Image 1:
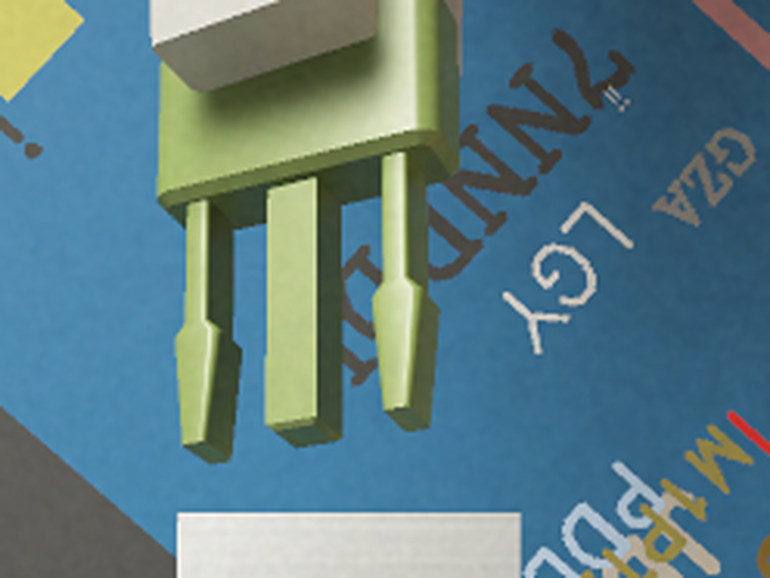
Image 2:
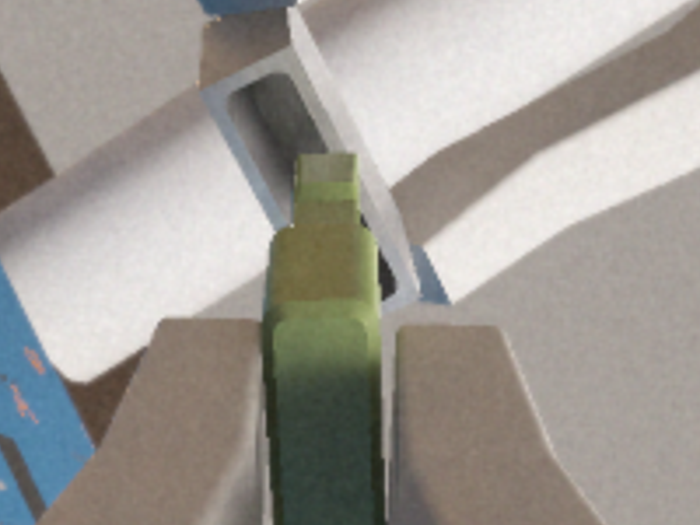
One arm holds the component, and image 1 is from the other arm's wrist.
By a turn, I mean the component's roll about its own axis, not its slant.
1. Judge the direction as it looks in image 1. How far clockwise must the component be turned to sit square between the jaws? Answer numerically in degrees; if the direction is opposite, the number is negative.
-4
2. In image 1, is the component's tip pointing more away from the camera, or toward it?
toward
